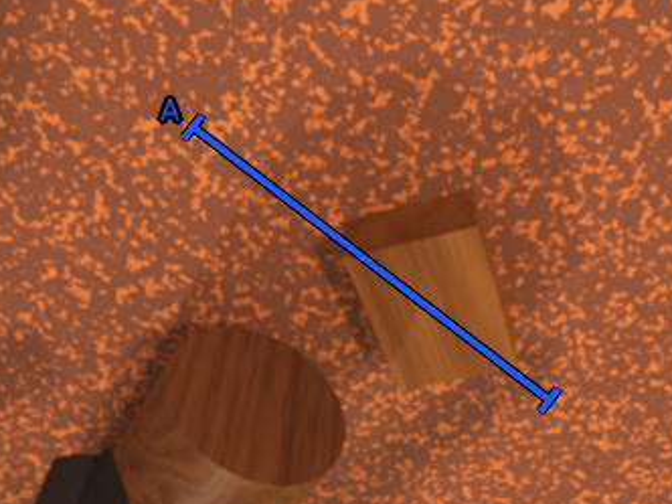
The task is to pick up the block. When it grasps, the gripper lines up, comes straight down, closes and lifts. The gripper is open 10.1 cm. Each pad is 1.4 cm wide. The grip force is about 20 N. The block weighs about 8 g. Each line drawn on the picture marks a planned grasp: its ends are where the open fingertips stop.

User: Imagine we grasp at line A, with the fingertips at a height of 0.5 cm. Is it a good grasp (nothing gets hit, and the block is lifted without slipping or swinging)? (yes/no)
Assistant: yes
